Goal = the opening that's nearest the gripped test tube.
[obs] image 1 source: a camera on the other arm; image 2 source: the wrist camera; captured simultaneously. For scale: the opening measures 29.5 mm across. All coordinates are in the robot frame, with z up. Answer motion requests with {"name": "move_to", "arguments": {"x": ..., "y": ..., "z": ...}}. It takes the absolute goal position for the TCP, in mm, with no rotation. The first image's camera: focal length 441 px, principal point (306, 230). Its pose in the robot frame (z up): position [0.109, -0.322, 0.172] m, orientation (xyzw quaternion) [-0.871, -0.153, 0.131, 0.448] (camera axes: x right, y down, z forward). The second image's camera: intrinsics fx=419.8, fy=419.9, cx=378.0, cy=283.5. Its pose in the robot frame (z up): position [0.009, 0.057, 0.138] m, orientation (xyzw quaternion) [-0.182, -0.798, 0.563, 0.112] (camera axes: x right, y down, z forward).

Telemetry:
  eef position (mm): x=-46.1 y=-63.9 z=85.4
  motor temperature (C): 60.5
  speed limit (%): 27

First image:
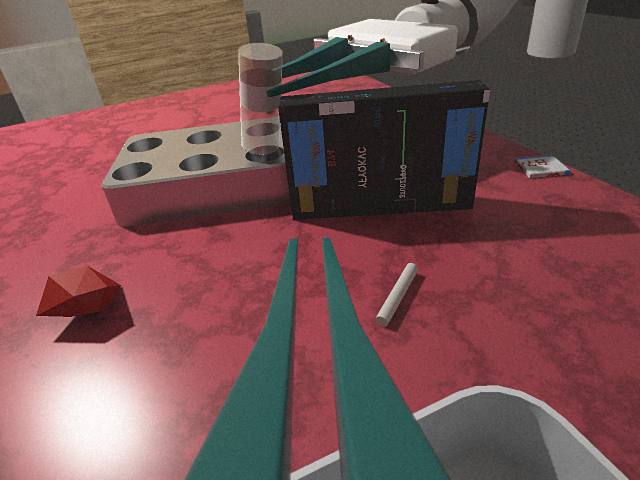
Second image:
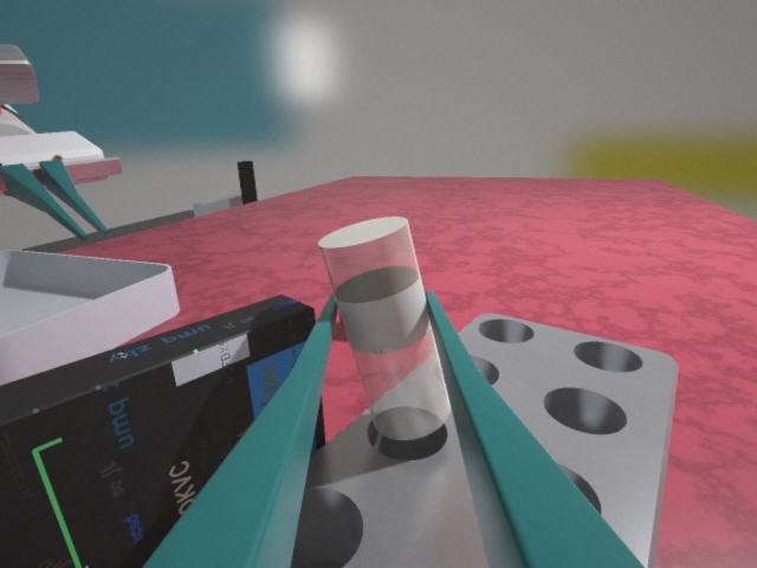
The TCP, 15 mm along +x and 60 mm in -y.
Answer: {"name": "move_to", "arguments": {"x": -31.1, "y": -123.9, "z": 85.4}}
